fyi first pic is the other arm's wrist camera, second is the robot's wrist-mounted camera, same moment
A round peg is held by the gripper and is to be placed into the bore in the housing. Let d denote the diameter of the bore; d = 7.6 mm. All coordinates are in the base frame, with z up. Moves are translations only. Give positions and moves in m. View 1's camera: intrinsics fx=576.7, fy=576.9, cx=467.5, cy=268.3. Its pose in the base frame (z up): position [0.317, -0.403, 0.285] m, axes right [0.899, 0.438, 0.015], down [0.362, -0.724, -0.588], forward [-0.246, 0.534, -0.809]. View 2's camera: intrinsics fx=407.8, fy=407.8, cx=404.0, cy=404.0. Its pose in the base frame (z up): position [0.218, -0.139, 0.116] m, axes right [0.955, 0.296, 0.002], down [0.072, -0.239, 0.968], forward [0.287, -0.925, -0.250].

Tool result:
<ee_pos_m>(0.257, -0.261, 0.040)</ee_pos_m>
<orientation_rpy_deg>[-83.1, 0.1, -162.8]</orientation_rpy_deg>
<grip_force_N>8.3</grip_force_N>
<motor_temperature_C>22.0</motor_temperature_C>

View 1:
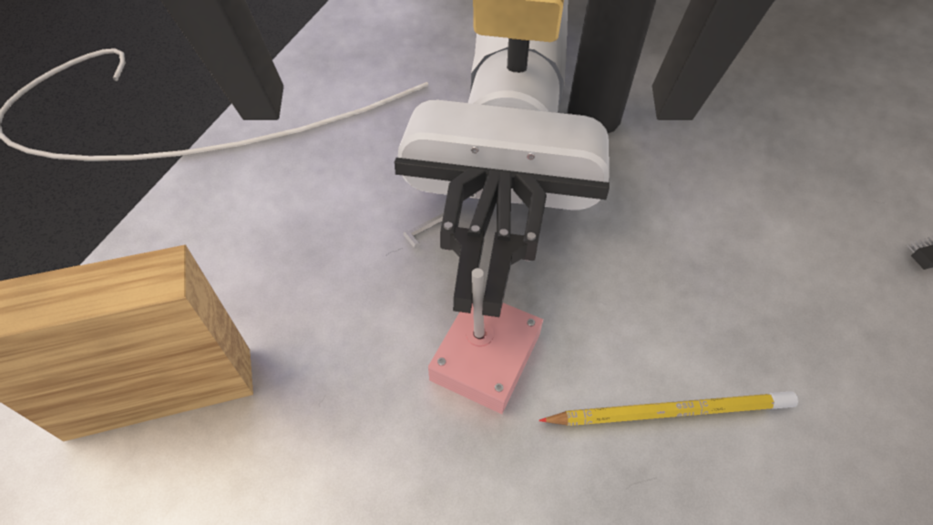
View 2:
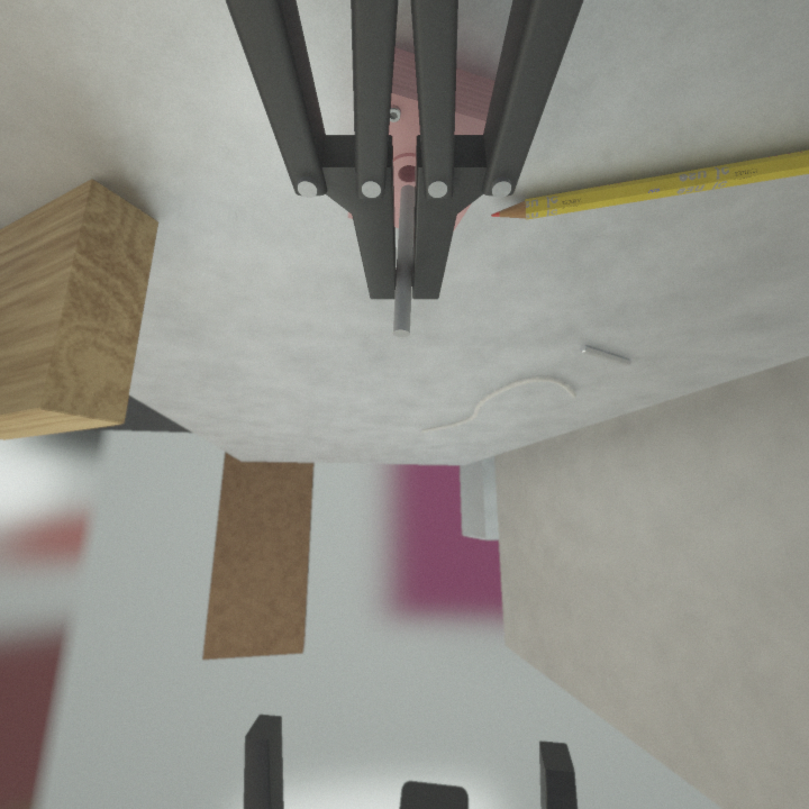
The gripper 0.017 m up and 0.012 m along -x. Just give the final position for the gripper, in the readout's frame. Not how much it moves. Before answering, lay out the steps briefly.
Now at (0.257, -0.261, 0.040)
Move by (-0.012, 0.000, 0.017)
x: 0.257 - 0.012 = 0.245
y: -0.261 + 0.000 = -0.261
z: 0.040 + 0.017 = 0.057
Answer: (0.245, -0.261, 0.057)
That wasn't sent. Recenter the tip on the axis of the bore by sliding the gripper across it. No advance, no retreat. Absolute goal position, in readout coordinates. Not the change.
(0.256, -0.258, 0.040)
